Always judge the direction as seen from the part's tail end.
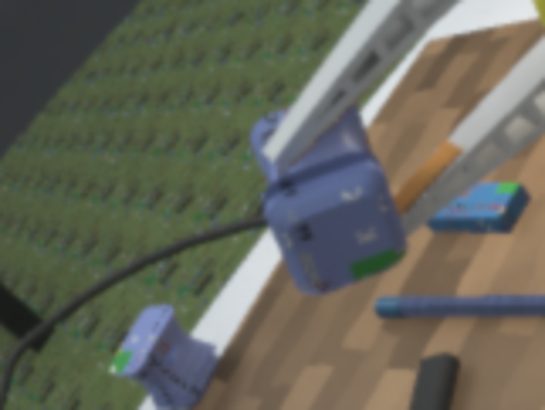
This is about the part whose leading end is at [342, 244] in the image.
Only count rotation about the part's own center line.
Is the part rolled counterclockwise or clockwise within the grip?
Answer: Counterclockwise
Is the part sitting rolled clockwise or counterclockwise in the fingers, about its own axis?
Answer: Counterclockwise
